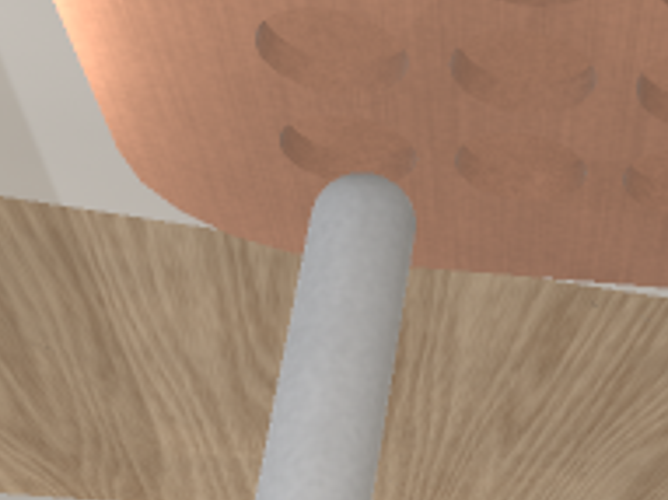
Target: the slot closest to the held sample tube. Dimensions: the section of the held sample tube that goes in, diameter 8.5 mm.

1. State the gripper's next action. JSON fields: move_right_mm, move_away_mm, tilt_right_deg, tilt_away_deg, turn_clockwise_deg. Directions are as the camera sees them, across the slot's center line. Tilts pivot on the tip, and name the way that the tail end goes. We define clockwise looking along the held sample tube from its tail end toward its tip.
{"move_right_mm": -2.2, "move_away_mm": 3.1, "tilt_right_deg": 2, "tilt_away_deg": 1, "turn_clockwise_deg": 0}

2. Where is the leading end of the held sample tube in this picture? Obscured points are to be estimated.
[371, 181]

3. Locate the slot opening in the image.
[348, 151]

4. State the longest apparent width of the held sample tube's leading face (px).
47

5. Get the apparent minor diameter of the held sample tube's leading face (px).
23

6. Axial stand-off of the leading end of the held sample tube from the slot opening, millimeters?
4.3 mm

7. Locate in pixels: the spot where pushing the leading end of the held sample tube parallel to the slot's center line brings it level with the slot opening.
[377, 137]

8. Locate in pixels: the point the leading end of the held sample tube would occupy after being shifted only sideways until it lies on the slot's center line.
[342, 194]
